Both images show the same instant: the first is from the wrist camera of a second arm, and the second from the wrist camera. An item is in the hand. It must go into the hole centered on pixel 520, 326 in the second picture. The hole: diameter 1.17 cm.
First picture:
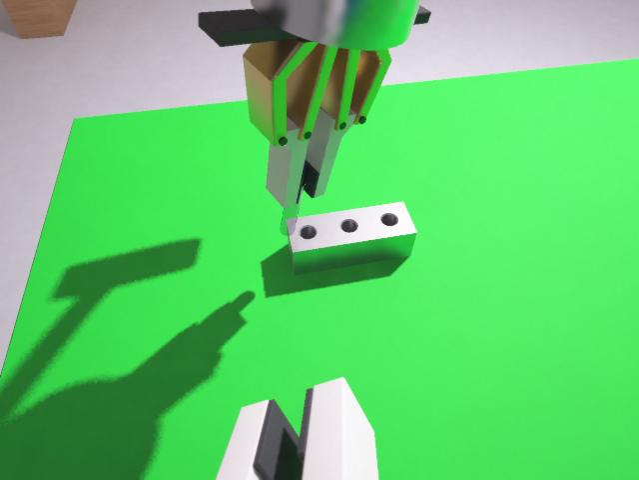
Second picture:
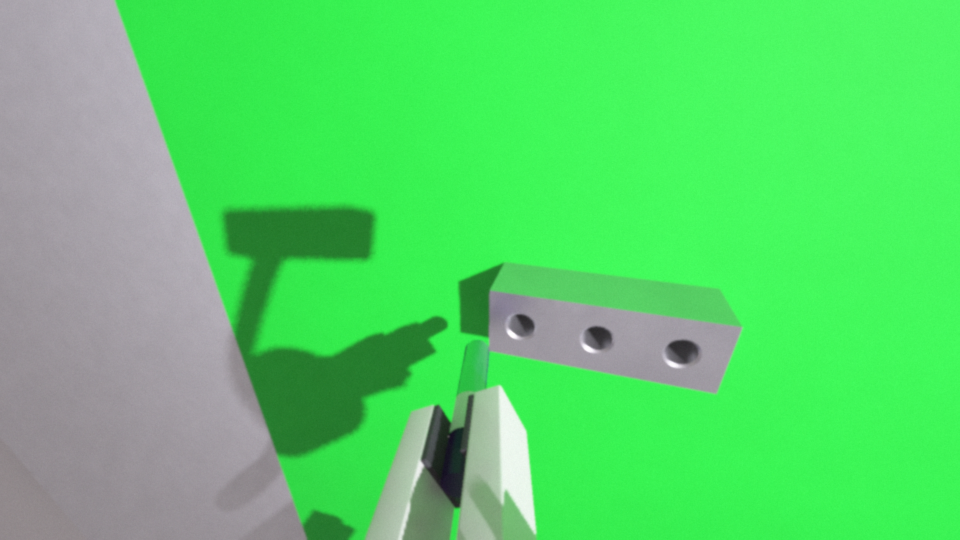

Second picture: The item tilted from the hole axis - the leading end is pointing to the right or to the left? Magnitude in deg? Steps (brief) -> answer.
Leading end at [477, 348]
50 mm back along its center line: [463, 455]
If it were straight, that would be at [429, 453]
The difference has a component of 32.2 px to the right
At about 3.43 px/mm, that's 32.2 / 3.43 = 9.4 mm
Its tail end leans asin(9.4 / 50) = 11° that way, so its leading end points to the left
Final answer: 11 deg left
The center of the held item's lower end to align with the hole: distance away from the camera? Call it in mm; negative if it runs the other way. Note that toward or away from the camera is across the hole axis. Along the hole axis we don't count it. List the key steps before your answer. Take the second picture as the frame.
The second picture: leading end at [477, 348], hole at [520, 326]
The first picture: leading end at [286, 231], hole at [307, 232]
Let g be the gap along the axis, d the offset away from the second picture's camera, and s the offset to the right in the second picture
s ≈ -13.4 mm
In the second picture it looks 14.3 mm out along the axis: 0.59 g + 0.8 d + 0.06 s = 14.3
In the first picture it looks 1.2 mm out along the axis: 0.64 g - 0.76 d - 0.09 s = 1.2
Solving: g = 11.9 mm, d = 10.1 mm
Final answer: -10.1
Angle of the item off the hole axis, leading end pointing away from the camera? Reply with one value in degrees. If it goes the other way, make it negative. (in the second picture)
5
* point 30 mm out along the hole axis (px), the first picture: [306, 203]
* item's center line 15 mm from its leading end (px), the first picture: [289, 215]
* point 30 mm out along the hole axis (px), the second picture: [505, 374]
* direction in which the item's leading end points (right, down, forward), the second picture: [0.08, -0.42, 0.90]
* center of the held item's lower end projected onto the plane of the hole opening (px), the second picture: [485, 332]
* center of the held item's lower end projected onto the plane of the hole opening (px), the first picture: [287, 241]
